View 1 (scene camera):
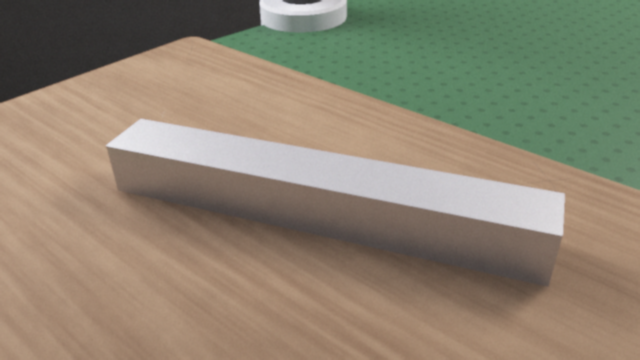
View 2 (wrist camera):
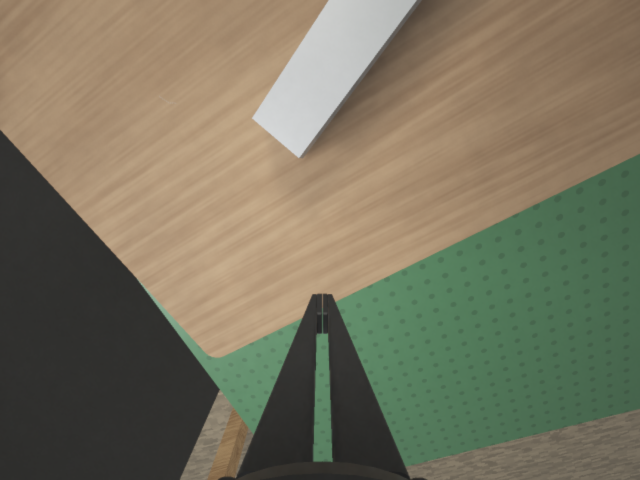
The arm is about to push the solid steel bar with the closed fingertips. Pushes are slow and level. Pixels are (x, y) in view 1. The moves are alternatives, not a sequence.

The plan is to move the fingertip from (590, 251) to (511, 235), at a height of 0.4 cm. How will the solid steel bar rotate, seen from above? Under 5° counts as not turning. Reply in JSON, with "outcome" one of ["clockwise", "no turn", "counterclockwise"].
{"outcome": "no turn"}

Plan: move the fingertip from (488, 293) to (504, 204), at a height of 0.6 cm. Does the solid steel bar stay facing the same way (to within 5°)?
No.

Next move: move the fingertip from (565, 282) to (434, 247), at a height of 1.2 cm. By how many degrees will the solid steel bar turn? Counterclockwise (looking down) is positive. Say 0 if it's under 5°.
0
